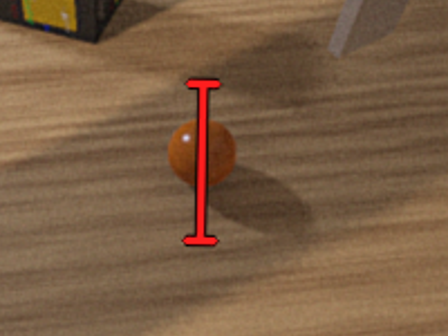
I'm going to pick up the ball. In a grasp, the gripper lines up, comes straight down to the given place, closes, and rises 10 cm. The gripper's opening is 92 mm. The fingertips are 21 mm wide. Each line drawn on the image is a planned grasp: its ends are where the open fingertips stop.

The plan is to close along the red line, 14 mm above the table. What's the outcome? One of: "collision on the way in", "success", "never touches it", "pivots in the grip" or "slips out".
success
